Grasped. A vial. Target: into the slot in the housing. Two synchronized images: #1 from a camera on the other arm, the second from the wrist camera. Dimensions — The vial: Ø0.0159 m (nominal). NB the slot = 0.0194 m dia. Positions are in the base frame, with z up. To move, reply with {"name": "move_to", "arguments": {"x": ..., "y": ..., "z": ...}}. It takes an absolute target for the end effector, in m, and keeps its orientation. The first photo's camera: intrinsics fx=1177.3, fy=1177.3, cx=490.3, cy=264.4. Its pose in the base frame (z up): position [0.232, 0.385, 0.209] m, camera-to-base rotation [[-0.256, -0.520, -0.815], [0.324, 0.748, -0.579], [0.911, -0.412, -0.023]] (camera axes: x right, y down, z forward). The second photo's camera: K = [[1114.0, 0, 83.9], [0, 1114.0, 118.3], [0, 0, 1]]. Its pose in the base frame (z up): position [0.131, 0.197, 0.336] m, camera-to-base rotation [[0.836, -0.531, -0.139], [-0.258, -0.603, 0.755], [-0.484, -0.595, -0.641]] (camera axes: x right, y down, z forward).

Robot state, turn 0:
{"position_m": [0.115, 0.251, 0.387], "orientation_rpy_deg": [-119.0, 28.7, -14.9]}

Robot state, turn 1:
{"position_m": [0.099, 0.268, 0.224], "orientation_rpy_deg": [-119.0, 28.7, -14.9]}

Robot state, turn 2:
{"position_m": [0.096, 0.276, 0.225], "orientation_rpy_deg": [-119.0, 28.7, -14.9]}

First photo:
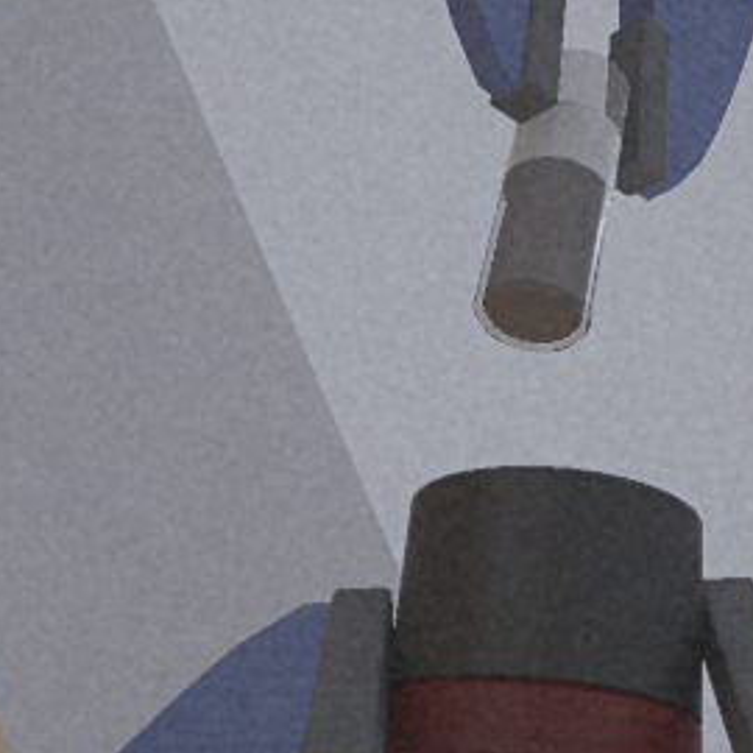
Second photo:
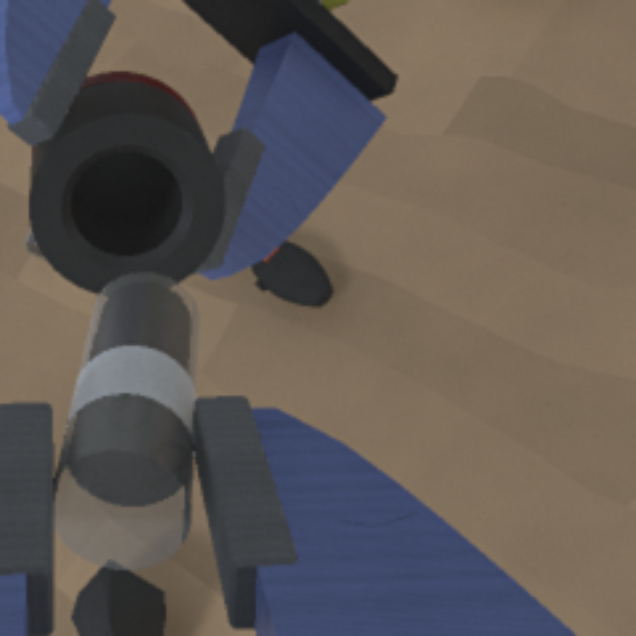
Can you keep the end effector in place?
{"name": "move_to", "arguments": {"x": 0.096, "y": 0.276, "z": 0.225}}
